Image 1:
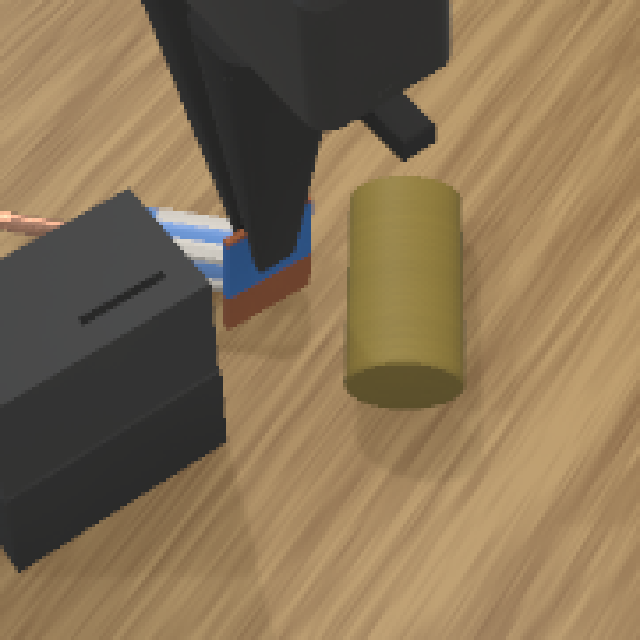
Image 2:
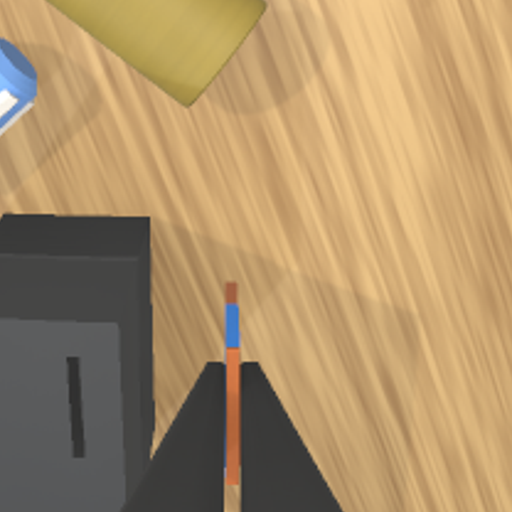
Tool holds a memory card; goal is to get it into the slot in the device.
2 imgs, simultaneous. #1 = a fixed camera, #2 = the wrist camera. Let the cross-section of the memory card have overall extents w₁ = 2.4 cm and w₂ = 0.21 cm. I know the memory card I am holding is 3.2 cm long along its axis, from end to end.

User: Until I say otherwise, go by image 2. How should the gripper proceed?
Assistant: Swing the memory card's back end 3° away from the viewer, pivoting on its leading end. Shift the memory card 27.3 mm to the left and 27.9 mm away from the viewer. Then push it straight in.
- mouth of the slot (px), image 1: [122, 297]
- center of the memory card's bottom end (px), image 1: [267, 304]
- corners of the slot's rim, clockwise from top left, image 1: [77, 318], [161, 270], [166, 277], [83, 325]
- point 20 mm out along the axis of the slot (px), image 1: [116, 247]
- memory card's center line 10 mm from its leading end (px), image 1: [267, 278]
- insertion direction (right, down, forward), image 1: [0.01, 0.77, 0.64]
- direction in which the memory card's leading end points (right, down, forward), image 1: [-0.04, 0.78, 0.62]
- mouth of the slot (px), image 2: [76, 408]
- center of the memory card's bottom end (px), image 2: [230, 341]
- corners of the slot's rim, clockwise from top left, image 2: [66, 356], [79, 356], [85, 457], [73, 457]
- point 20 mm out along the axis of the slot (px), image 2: [60, 458]
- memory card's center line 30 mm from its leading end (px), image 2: [232, 414]
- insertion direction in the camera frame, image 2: [0.03, -0.10, 0.99]
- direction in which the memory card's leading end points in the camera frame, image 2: [0.01, -0.06, 1.00]
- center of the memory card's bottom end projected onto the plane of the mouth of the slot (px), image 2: [231, 314]
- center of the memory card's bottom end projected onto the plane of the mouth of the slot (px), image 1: [269, 336]
